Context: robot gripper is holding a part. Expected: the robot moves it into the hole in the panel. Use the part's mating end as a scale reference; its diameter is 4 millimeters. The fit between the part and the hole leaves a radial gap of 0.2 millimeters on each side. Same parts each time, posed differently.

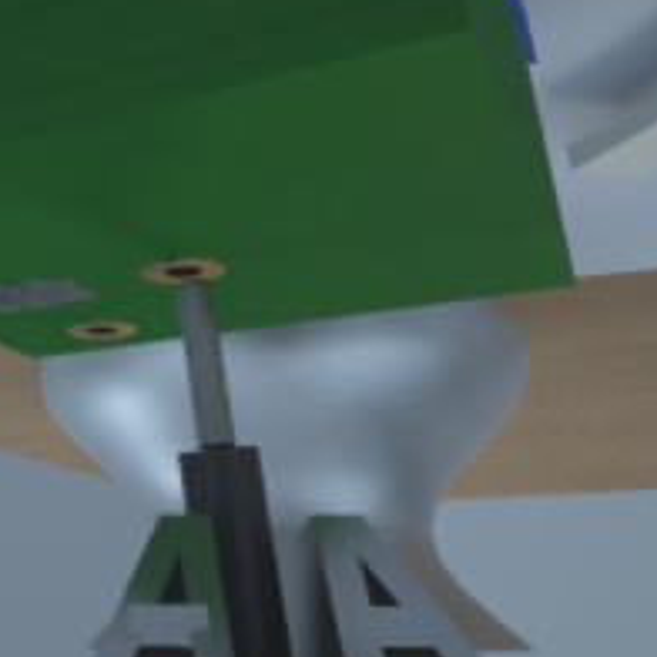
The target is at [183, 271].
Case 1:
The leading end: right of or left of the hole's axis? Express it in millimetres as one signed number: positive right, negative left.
0.9
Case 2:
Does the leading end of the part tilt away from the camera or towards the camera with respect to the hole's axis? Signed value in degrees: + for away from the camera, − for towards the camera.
-5.7
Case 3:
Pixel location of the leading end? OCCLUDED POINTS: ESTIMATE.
[192, 281]
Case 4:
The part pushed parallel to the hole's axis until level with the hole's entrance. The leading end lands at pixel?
[191, 261]

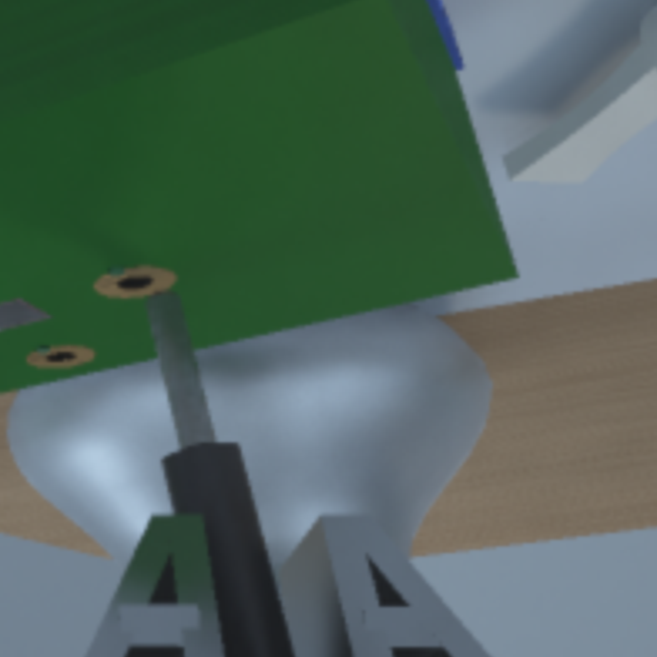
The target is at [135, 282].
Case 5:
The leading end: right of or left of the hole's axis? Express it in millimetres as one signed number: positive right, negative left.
2.8
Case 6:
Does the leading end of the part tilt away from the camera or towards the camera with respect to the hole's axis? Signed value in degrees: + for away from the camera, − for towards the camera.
-1.1
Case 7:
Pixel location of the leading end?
[161, 294]
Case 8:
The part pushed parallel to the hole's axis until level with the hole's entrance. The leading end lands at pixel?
[159, 279]

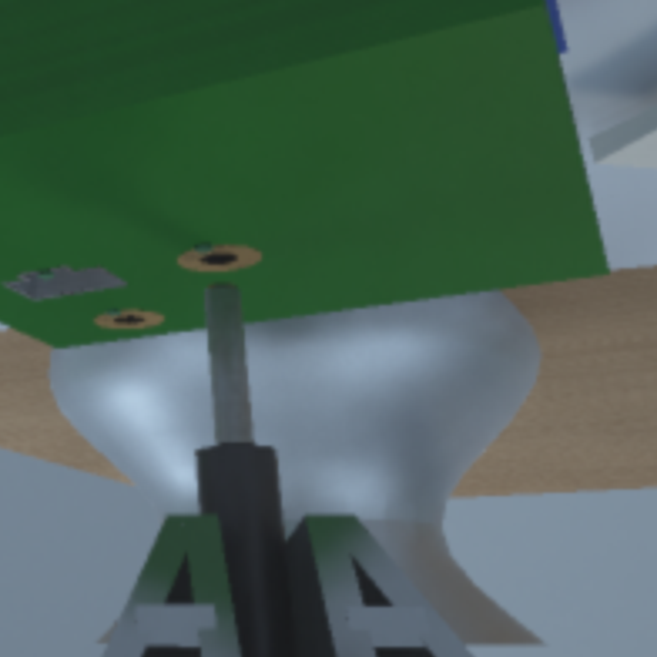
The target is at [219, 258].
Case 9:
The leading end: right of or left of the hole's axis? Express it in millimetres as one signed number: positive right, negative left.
0.0
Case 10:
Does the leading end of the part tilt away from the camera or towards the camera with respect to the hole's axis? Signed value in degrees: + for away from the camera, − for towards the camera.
0.0
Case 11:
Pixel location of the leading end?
[221, 286]
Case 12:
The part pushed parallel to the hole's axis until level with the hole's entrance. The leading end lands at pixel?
[219, 258]

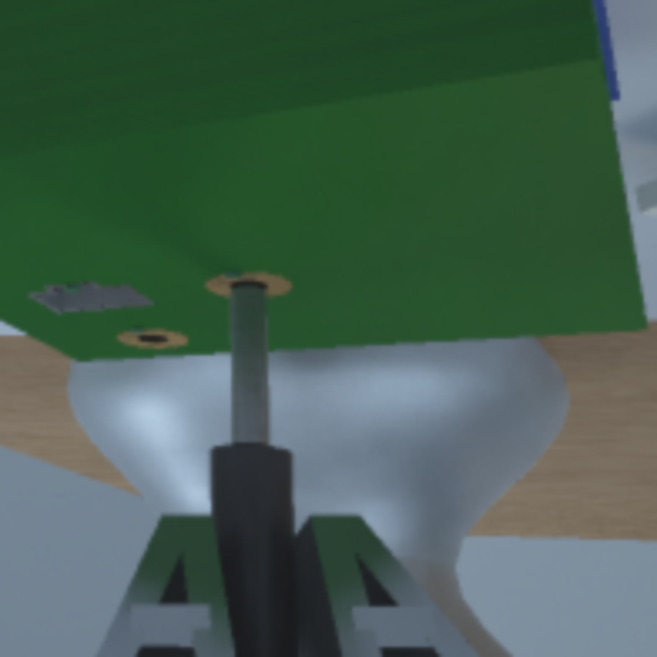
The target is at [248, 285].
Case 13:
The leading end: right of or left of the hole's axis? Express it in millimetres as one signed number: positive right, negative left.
0.0
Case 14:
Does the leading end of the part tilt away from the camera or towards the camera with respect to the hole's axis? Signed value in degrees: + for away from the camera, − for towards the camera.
0.0
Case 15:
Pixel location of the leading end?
[248, 286]
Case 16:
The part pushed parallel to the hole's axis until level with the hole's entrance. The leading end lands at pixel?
[248, 285]

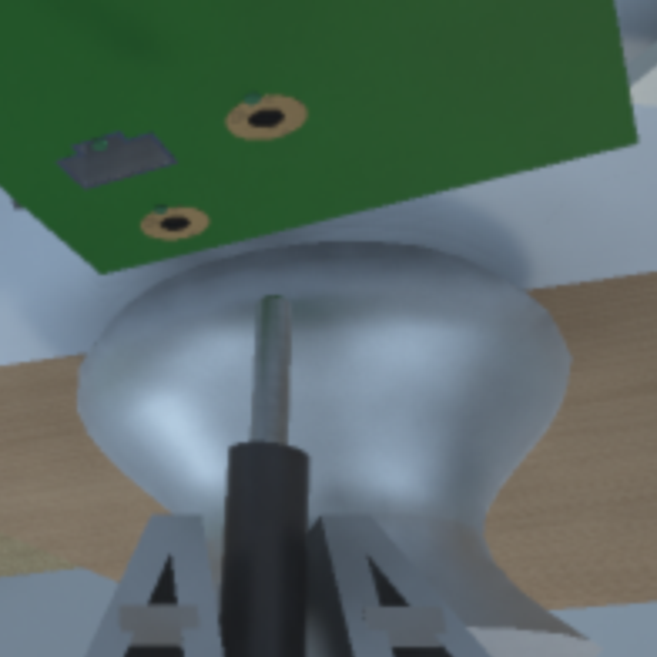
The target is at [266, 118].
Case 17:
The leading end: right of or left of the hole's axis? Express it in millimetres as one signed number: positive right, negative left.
-2.2
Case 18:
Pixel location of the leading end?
[274, 300]
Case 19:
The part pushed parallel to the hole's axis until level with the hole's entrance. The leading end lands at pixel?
[252, 150]

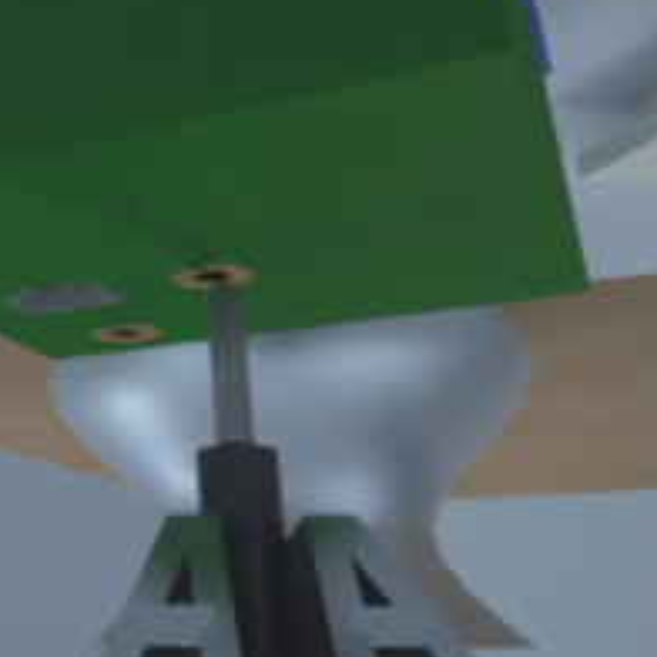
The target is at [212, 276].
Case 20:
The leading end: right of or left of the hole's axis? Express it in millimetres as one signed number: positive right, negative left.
1.1
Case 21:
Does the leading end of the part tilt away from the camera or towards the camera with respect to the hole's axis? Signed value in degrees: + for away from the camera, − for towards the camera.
-0.1
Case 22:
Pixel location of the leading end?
[222, 286]
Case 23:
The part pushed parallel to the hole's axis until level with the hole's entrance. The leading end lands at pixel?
[220, 263]
